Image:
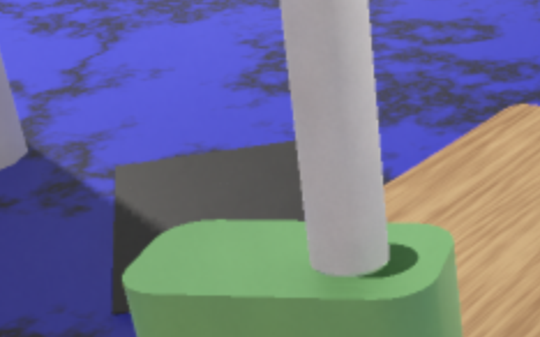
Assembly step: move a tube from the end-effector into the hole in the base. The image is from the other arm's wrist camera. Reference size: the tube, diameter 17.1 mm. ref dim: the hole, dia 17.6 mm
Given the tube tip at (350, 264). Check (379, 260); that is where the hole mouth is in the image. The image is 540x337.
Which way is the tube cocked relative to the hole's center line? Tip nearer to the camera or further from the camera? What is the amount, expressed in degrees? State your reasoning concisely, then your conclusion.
Tip at (350, 264)
50 mm back along its center line: (326, 27)
If it were straight, that would be at (316, 33)
The difference has a component of 6.4 px further from the camera
At about 1.39 px/mm, that's 6.4 / 1.39 = 4.6 mm
Its top leans asin(4.6 / 50) = 5° that way, so its tip points nearer to the camera
Final answer: 5° nearer
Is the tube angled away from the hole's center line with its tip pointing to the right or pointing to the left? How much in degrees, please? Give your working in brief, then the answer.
Tip at (350, 264)
50 mm back along its center line: (326, 27)
If it were straight, that would be at (316, 33)
The difference has a component of 11.4 px to the right
At about 5.11 px/mm, that's 11.4 / 5.11 = 2.2 mm
Its top leans asin(2.2 / 50) = 3° that way, so its tip points to the left
Final answer: 3° left
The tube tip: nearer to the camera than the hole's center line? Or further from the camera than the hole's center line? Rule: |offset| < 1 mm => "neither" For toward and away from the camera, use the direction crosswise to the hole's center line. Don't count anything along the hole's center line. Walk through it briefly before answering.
Tip at (350, 264), hole at (379, 260)
Gap along the axis ≈ 1.9 mm
Pushed straight in, it lands at (351, 272)
Its miss has a component of 8.5 px nearer to the camera
Scale that way ≈ 1.98 px/mm
Offset = 8.5 / 1.98 = 4.3 mm
Final answer: nearer
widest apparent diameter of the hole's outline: 79 px
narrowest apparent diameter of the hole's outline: 34 px
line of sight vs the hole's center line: 65°
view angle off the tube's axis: 70°
